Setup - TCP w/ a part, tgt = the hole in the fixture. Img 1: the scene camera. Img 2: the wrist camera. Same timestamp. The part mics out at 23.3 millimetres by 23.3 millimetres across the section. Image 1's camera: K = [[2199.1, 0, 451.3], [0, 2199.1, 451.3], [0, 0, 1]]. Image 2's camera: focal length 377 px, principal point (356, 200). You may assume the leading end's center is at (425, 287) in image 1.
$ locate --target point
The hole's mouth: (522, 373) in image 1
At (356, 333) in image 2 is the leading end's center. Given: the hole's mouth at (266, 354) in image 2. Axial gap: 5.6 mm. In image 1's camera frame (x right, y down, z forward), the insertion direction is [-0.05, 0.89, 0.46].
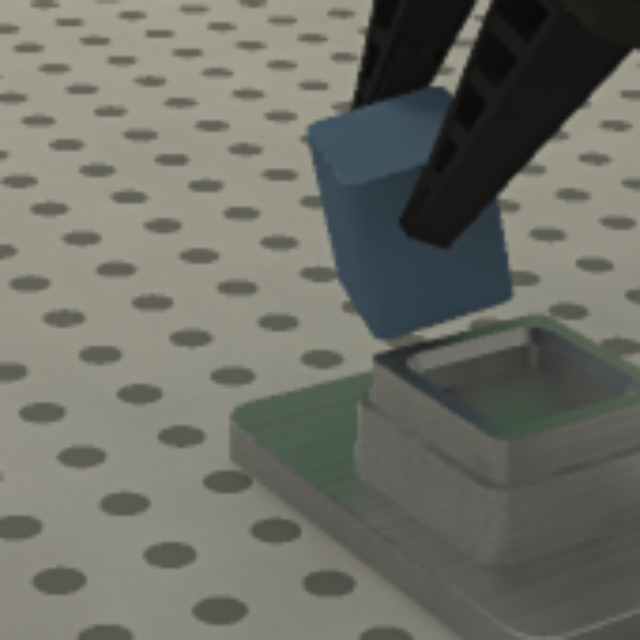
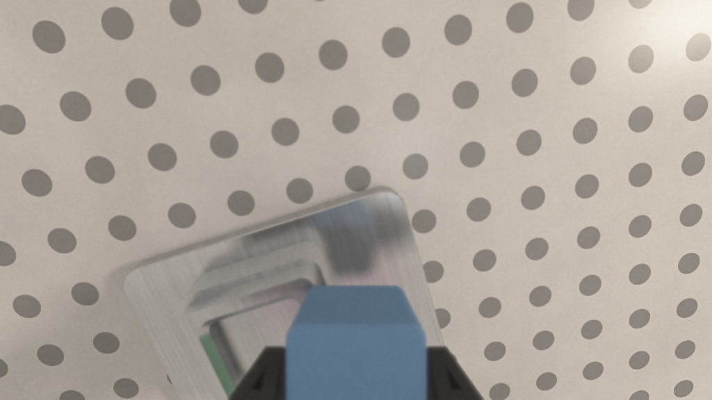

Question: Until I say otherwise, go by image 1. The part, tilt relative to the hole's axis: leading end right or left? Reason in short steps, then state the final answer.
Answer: Leading end at (425, 287)
20 mm back along its center line: (403, 178)
If it were straight, that would be at (430, 168)
The difference has a component of 25.9 px left
At about 6.5 px/mm, that's 25.9 / 6.5 = 4.0 mm
Its back end leans asin(4.0 / 20) = 12° that way, so its leading end points right
Final answer: right

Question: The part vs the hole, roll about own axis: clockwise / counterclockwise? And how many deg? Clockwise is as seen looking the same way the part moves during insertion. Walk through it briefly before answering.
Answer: Across its leading end, its midline runs from (355, 309) to (493, 266)
Matched to the hole, that would run from (365, 319) to (482, 257)
So it's rolled about 17° clockwise
Final answer: 17 degrees clockwise

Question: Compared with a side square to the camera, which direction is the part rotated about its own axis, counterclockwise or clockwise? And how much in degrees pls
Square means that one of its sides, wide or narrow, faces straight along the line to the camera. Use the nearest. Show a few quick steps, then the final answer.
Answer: Across its leading end, its midline runs from (355, 309) to (493, 266)
Square to the camera, that would run from (352, 301) to (497, 273)
So it's rolled about 13° counterclockwise
Final answer: 13 degrees counterclockwise

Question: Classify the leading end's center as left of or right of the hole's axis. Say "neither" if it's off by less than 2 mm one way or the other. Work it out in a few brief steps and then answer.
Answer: Leading end at (425, 287), hole at (522, 373)
Gap along the axis ≈ 5.6 mm
Pushed straight in, it lands at (423, 320)
Its miss has a component of 102.1 px left
Scale that way ≈ 6.41 px/mm
Offset = 102.1 / 6.41 = 15.9 mm
Final answer: left

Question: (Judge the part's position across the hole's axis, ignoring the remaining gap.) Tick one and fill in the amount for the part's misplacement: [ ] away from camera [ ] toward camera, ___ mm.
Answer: Away from camera, 17.8 mm

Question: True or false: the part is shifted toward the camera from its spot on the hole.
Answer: False

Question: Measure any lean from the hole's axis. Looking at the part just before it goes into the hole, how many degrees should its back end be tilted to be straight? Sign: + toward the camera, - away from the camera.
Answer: -9°

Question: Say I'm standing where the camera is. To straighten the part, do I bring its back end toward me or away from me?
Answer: Away
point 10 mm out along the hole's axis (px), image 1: (526, 313)
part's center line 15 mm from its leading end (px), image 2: (356, 361)
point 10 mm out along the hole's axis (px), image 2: (260, 382)
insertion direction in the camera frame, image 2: [-0.08, -0.25, 0.96]
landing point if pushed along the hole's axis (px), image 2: (354, 320)
